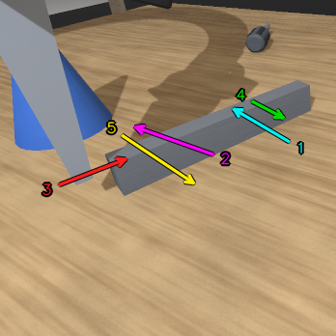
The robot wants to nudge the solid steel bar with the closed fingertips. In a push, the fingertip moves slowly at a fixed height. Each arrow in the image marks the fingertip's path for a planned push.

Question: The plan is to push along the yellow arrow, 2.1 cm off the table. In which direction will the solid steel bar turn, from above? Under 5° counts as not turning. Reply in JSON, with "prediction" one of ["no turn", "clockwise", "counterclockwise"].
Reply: {"prediction": "counterclockwise"}
